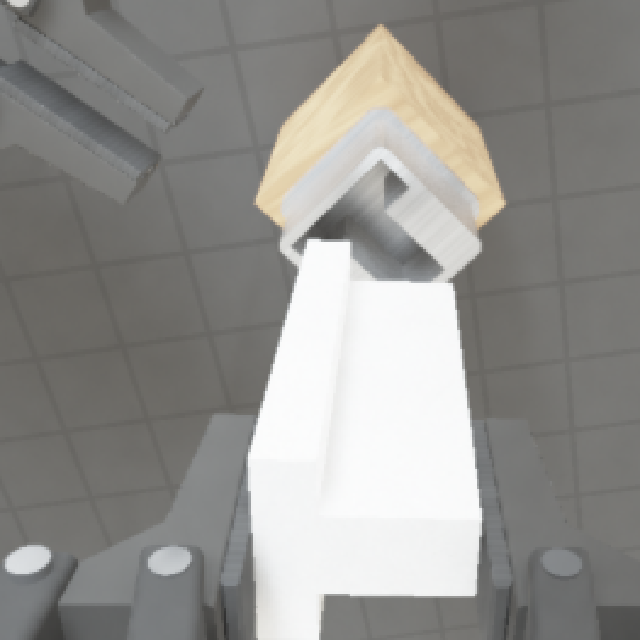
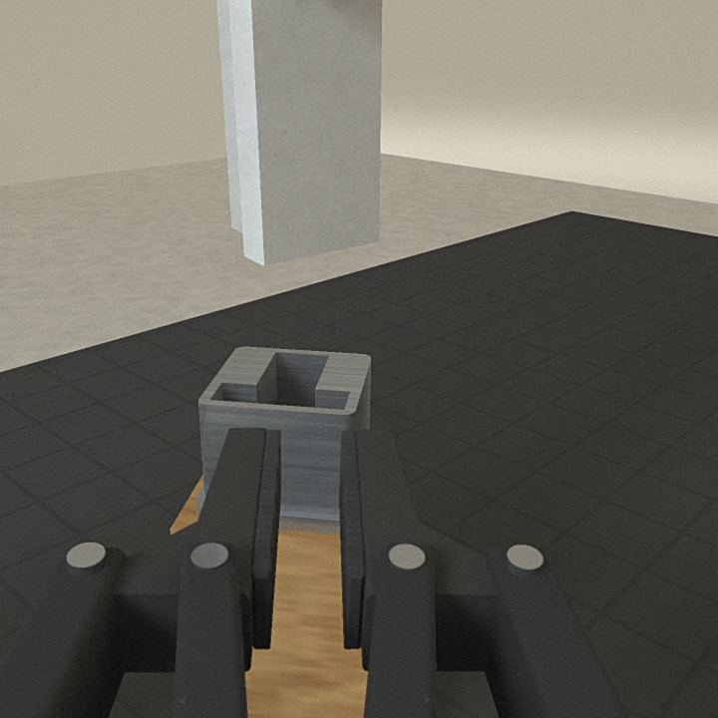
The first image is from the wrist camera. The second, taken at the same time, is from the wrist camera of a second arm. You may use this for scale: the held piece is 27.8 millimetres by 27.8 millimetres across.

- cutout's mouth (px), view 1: (380, 246)
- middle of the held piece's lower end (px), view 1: (380, 310)
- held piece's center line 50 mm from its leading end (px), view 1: (372, 450)
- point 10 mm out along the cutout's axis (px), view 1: (380, 264)
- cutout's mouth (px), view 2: (290, 377)
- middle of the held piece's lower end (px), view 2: (287, 237)
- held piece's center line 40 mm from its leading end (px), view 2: (280, 35)
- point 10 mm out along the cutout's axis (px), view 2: (289, 336)
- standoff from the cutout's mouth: 32.6 mm
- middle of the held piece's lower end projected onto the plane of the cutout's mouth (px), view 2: (290, 377)
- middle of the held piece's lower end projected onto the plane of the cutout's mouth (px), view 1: (380, 246)
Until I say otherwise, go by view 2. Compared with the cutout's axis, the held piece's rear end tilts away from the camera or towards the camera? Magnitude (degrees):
towards, 2°
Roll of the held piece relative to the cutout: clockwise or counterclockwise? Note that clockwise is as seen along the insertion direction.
counterclockwise
